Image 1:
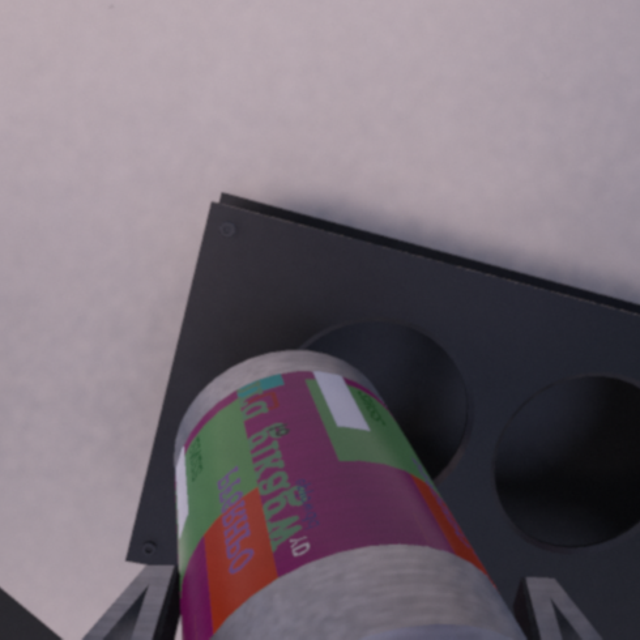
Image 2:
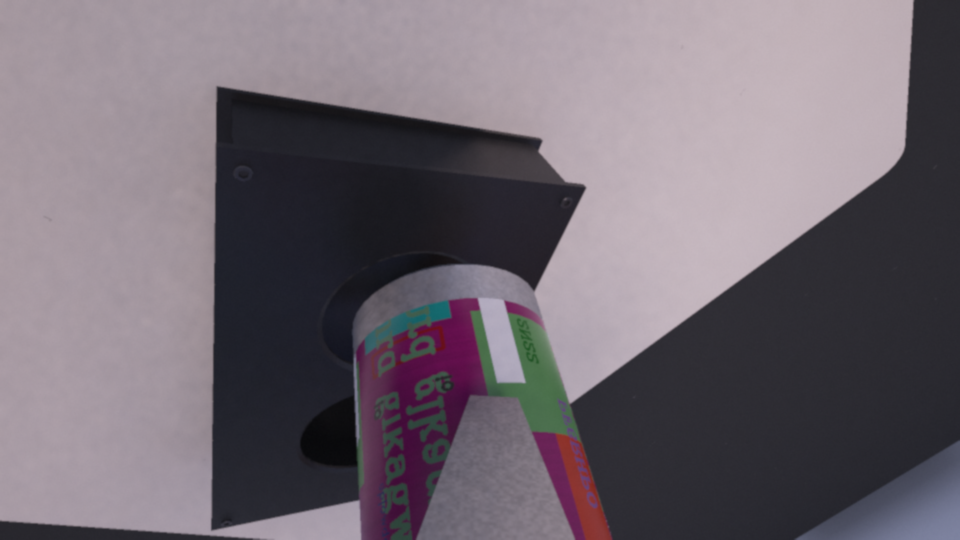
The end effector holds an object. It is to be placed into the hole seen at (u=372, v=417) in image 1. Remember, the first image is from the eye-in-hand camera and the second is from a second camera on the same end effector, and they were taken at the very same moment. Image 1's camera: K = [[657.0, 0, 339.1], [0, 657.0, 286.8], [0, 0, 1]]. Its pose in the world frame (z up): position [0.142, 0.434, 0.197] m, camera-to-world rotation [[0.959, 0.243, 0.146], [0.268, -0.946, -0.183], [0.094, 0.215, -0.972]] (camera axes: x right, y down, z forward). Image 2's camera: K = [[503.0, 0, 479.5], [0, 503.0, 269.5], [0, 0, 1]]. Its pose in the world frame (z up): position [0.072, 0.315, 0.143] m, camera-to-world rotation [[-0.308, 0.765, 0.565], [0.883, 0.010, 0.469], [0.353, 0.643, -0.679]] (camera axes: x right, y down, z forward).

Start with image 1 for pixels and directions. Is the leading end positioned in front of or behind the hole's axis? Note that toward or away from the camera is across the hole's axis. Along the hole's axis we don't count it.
In front
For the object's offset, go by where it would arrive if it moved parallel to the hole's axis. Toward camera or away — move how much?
9.6 mm away from the camera.
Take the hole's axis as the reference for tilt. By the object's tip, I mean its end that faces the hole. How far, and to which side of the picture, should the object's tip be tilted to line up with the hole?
8° to the right
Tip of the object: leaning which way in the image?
Left
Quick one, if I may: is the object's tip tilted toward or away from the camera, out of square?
Toward
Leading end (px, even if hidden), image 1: (283, 442)
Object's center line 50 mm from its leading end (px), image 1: (338, 620)
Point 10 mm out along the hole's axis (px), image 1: (377, 433)
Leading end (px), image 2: (446, 317)
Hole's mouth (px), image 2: (406, 318)
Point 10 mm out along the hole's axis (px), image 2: (414, 341)
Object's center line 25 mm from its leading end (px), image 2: (461, 405)
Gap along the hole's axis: 2.39 cm
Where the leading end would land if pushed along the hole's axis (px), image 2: (421, 260)
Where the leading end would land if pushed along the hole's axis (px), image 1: (282, 401)
